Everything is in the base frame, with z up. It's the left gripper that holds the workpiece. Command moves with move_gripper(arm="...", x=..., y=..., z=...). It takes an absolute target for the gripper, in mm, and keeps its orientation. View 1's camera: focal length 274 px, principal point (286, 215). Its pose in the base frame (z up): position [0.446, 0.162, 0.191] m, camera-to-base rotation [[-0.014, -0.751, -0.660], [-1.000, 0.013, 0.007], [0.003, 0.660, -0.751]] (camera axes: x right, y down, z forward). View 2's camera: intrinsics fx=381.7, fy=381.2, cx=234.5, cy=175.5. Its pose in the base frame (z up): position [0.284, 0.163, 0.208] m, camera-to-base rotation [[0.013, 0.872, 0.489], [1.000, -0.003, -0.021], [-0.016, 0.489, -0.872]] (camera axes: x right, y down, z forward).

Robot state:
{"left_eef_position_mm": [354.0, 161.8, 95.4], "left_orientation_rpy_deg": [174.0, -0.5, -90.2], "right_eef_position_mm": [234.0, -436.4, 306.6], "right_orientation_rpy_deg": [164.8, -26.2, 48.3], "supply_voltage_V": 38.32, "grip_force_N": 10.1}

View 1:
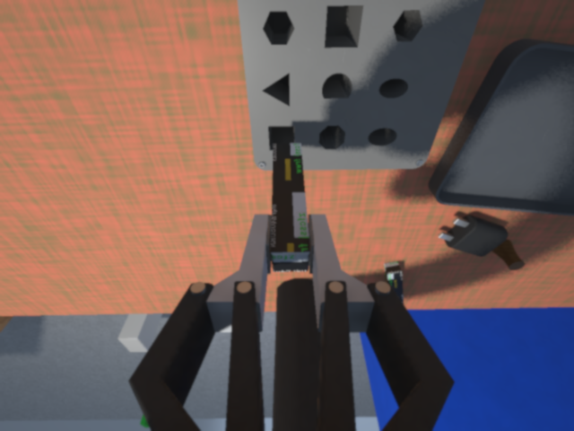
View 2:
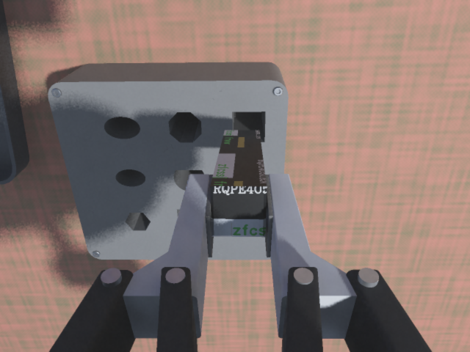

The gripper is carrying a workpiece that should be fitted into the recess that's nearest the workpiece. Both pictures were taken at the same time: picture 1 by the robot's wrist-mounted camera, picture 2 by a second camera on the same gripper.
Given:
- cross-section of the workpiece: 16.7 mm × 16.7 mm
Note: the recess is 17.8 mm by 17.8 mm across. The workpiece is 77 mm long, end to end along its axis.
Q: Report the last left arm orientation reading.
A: [174.0, -0.5, -90.2]
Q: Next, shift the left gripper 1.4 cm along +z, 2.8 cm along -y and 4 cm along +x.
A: move_gripper(arm="left", x=394.0, y=133.8, z=109.4)
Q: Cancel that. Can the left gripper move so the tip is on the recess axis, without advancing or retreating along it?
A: move_gripper(arm="left", x=353.1, y=165.4, z=95.4)
